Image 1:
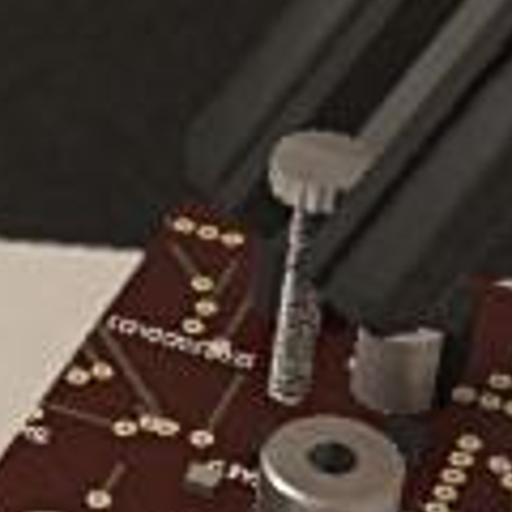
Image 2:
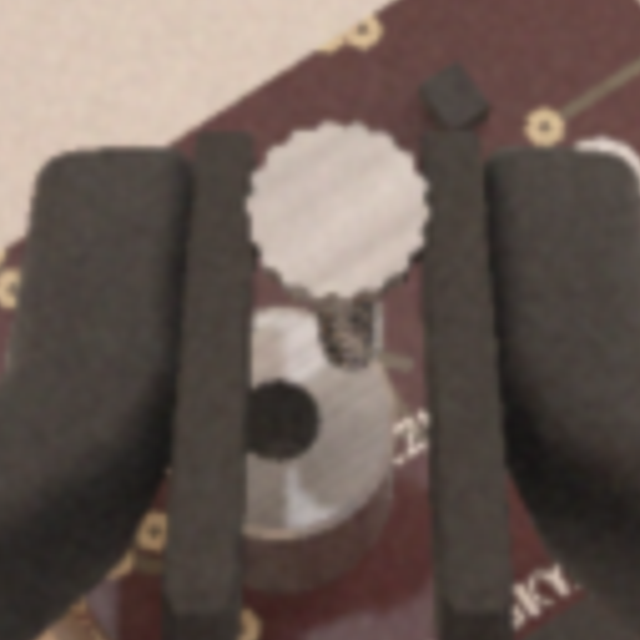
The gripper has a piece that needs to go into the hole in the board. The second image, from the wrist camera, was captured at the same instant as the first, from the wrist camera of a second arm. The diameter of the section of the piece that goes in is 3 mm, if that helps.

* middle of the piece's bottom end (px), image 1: [287, 391]
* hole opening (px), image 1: [333, 458]
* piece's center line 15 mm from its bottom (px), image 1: [312, 229]
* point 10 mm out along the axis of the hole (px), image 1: [348, 353]
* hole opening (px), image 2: [278, 420]
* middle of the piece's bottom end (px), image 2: [351, 340]
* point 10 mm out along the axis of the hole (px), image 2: [274, 369]
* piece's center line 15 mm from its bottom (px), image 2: [341, 250]
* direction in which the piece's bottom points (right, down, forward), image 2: [0.03, 0.29, 0.96]
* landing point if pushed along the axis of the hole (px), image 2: [351, 367]
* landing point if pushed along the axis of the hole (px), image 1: [280, 444]
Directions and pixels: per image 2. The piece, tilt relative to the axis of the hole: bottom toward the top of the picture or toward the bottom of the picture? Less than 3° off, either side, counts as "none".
none
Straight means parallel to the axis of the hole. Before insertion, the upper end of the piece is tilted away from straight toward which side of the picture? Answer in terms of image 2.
Left
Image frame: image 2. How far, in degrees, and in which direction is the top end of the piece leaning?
1.7° to the left
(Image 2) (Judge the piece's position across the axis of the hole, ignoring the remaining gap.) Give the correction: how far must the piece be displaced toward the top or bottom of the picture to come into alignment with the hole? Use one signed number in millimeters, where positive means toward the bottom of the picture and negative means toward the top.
+2.5 mm
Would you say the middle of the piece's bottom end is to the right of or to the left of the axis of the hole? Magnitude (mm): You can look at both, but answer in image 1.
4.1 mm left
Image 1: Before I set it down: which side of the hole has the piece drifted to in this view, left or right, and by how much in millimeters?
Left, 4.1 millimeters
